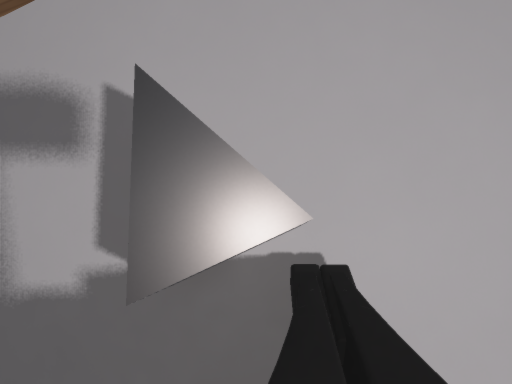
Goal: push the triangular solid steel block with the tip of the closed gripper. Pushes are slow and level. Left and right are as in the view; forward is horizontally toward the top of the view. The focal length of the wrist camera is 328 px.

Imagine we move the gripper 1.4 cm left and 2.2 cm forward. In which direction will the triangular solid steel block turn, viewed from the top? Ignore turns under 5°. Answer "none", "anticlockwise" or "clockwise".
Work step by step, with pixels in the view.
The push goes from (318, 274) to (278, 214).
In the view, it goes mostly up.
The center of mass is at (205, 201). Projected to the push's height, it's at (212, 205).
The push's line passes right of the center of mass.
Pushing up, right of the center of mass, turns it counterclockwise.
Answer: anticlockwise

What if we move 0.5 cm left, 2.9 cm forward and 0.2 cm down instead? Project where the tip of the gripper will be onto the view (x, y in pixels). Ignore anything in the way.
(302, 196)

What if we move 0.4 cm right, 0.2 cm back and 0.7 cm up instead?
(333, 283)
